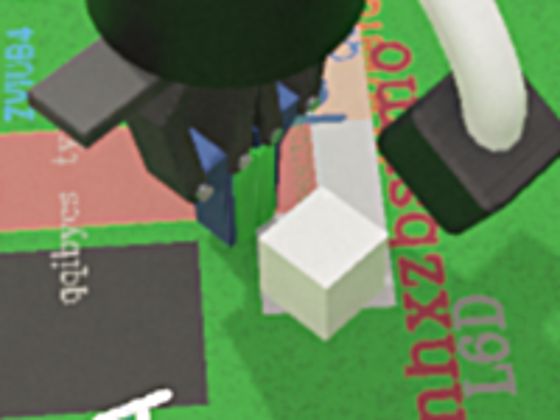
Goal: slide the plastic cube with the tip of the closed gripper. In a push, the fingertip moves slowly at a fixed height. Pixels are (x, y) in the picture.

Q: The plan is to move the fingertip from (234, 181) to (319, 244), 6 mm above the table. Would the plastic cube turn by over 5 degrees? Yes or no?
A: Yes

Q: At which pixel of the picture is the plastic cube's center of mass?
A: (323, 263)

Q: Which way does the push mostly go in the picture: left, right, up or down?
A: right
